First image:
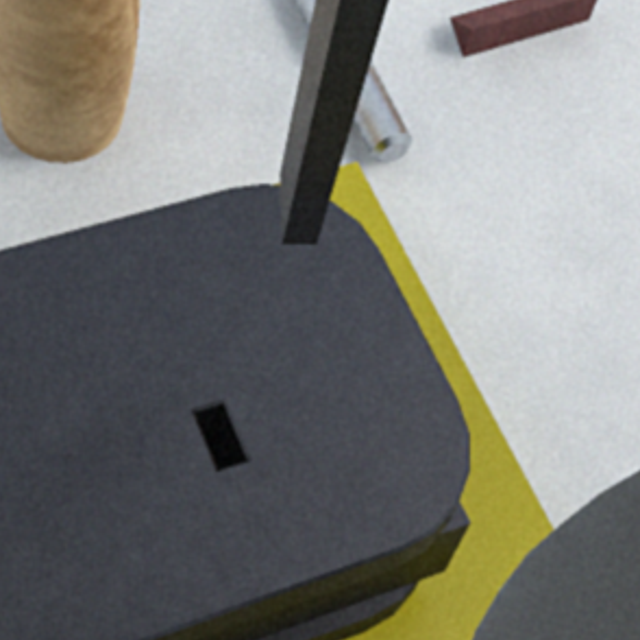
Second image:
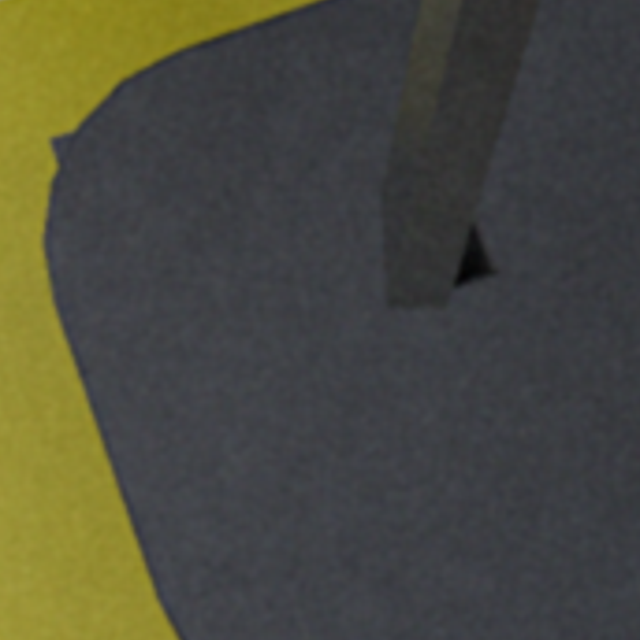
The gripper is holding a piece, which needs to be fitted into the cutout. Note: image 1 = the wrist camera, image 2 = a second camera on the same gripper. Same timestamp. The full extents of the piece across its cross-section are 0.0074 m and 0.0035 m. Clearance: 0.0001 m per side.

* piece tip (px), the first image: (297, 209)
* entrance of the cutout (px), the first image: (221, 434)
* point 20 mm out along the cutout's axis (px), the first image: (237, 347)
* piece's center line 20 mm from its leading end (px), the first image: (318, 125)
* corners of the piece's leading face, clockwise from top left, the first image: (279, 175), (313, 175), (316, 244), (281, 245)
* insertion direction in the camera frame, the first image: [-0.09, 0.62, 0.78]
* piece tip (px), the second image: (413, 248)
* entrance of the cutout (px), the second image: (450, 229)
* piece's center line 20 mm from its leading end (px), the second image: (449, 108)
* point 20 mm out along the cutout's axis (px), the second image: (470, 184)
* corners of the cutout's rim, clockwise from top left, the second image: (407, 189), (455, 172), (493, 270), (445, 287)
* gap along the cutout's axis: 36.3 mm
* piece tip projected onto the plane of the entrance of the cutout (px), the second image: (387, 318)
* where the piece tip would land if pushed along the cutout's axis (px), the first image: (258, 385)
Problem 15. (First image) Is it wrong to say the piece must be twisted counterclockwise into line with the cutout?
No
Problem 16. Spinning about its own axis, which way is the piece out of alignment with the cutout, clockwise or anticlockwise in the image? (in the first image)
It's out clockwise.
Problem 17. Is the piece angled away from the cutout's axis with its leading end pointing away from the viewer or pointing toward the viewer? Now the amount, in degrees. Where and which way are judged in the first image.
13° away
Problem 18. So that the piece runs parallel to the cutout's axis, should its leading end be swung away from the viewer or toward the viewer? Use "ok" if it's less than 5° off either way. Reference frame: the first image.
toward
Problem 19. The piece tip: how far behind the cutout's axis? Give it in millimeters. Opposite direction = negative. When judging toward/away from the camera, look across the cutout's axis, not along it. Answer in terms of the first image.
7.3
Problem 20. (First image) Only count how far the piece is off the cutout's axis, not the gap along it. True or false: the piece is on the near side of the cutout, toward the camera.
False
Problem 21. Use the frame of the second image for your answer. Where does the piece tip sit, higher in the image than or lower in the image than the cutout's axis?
lower
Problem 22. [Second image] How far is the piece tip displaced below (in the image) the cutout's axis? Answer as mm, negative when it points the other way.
6.5
